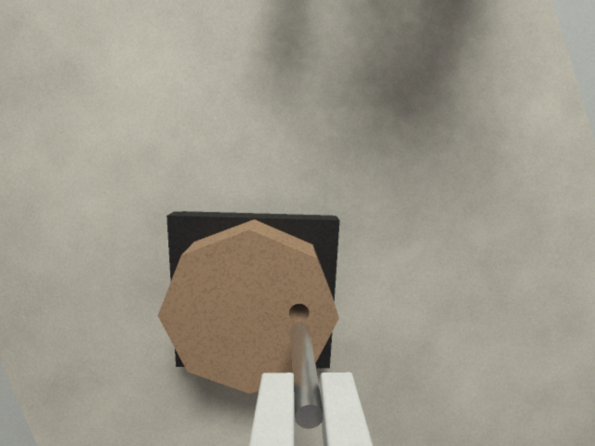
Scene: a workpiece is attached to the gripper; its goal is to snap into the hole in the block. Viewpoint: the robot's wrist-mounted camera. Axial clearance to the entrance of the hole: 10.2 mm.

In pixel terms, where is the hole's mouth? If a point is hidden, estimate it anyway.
(299, 312)

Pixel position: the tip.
(299, 331)

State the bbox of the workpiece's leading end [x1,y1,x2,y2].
[290, 322, 309, 340]

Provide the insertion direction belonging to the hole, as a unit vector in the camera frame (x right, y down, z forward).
[-0.03, -0.23, 0.97]

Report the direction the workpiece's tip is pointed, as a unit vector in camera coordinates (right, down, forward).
[-0.05, -0.23, 0.97]

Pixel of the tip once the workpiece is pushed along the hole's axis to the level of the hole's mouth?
(298, 316)

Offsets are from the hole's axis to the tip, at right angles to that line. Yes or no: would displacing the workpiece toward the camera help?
Yes

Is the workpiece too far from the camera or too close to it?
Too far from the camera, by 1.4 mm.

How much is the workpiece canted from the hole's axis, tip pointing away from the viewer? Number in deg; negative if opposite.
0
